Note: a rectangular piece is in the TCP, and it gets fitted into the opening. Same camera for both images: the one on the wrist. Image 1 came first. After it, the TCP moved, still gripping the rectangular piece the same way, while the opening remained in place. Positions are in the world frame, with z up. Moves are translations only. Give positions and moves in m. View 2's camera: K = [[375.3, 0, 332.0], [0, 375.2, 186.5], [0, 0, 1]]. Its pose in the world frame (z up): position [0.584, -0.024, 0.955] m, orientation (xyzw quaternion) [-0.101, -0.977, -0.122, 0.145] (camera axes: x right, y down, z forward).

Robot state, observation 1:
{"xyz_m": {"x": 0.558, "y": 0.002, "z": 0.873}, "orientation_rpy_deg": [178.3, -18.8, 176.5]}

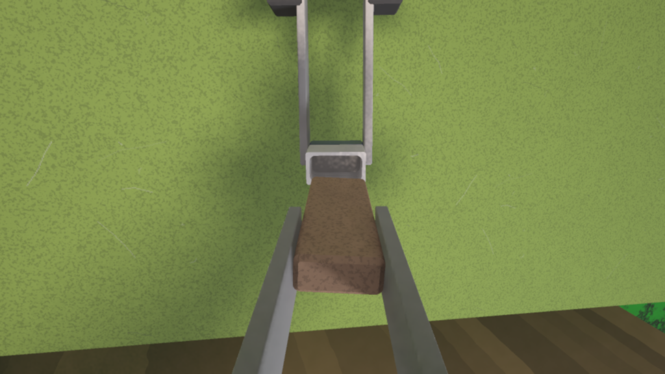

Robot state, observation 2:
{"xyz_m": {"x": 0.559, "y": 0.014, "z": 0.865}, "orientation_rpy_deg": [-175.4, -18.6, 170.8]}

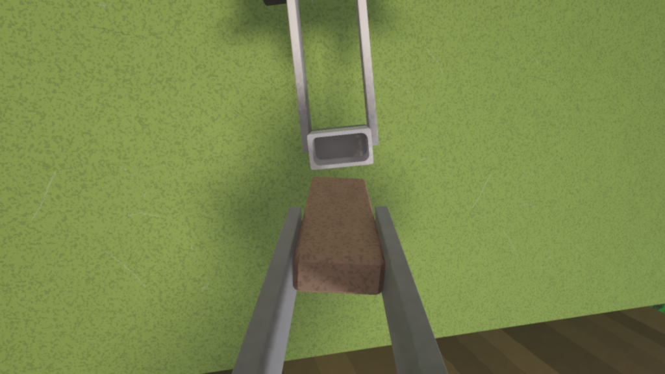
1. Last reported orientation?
[-175.4, -18.6, 170.8]
